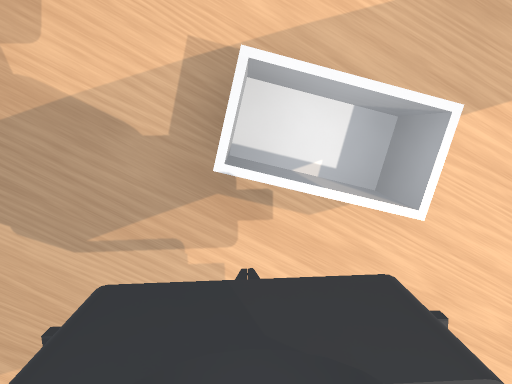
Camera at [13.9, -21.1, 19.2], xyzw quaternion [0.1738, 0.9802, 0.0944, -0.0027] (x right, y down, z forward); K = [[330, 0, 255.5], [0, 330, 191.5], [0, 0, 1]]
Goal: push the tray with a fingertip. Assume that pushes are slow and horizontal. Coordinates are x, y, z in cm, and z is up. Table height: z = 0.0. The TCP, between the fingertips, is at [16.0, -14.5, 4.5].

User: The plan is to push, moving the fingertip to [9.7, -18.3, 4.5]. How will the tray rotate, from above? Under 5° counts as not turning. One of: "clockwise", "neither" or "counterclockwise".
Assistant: counterclockwise

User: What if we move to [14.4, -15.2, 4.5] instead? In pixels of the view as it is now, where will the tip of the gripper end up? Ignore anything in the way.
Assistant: [275, 252]

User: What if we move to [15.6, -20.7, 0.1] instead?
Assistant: [216, 146]

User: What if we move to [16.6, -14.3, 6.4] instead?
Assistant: [237, 306]

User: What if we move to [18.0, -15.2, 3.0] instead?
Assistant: [207, 266]
